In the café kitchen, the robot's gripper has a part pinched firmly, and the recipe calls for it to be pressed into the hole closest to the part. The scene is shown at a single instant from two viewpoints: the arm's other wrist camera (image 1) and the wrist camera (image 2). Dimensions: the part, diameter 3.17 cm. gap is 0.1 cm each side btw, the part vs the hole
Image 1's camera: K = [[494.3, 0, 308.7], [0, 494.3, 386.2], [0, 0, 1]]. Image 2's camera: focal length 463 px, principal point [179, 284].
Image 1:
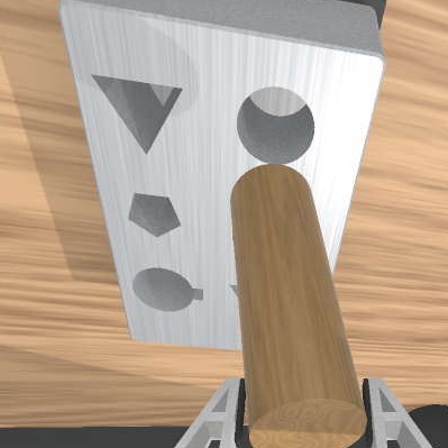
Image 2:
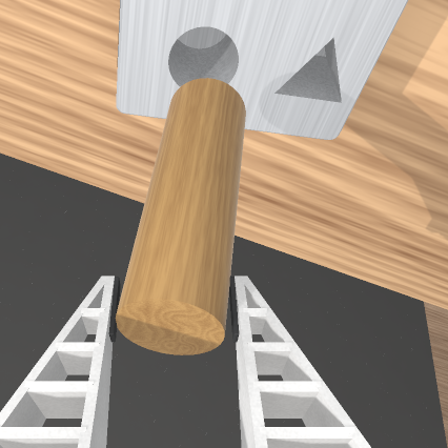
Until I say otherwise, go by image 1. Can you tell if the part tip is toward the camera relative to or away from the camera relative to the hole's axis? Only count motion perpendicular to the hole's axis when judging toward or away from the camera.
Away
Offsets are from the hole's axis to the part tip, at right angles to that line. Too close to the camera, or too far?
Too far.
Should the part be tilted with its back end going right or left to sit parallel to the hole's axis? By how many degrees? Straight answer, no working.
Left, 8.0°
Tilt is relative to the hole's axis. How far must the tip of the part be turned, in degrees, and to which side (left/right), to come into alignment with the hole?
8.0 degrees, right
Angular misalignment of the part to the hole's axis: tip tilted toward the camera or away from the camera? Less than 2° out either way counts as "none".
none
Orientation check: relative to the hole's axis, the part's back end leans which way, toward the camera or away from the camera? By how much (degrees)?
Toward, 1.1°
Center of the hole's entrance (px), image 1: [275, 128]
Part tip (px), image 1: [271, 202]
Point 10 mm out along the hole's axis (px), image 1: [274, 140]
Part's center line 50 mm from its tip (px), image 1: [286, 293]
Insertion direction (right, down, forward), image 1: [0.00, -0.82, 0.57]
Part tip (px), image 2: [207, 114]
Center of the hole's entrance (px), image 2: [203, 62]
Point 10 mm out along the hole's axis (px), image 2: [204, 74]
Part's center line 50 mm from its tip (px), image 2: [192, 199]
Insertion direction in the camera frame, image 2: [0.00, -0.82, 0.57]
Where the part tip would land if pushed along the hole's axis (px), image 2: [203, 53]
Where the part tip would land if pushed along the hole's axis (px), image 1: [276, 138]
